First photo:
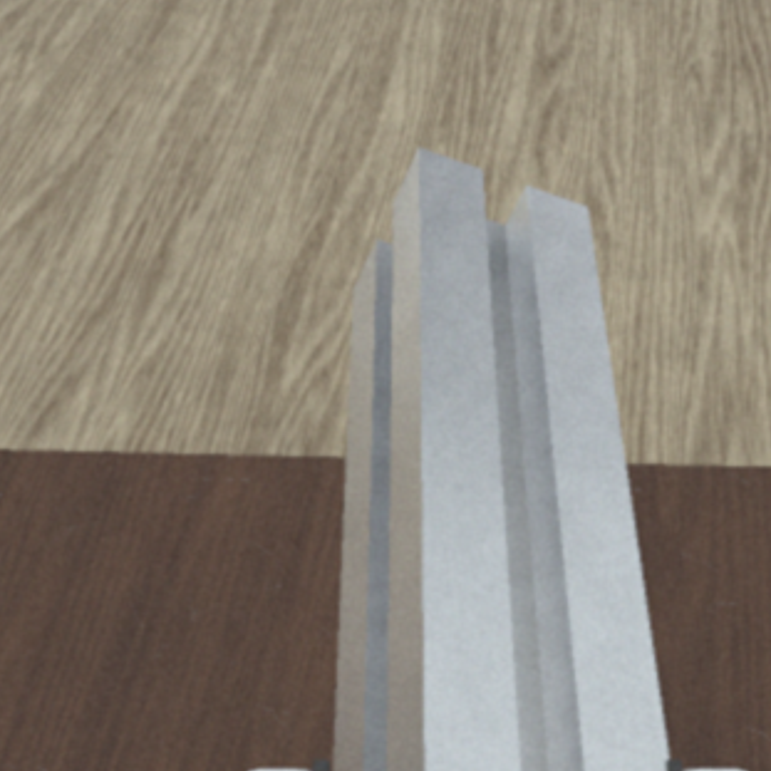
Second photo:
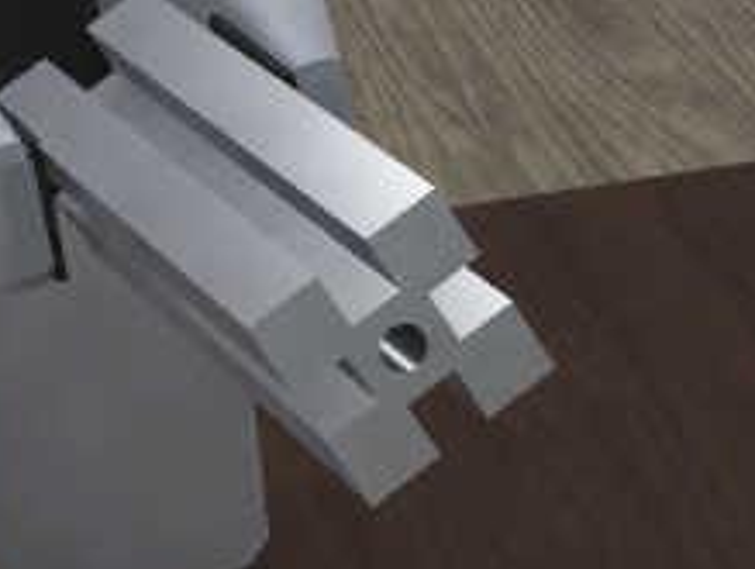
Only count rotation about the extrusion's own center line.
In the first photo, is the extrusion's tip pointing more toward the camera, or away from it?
away
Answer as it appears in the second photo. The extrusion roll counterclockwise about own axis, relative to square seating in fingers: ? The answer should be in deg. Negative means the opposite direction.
+22
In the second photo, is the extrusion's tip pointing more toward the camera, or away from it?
toward
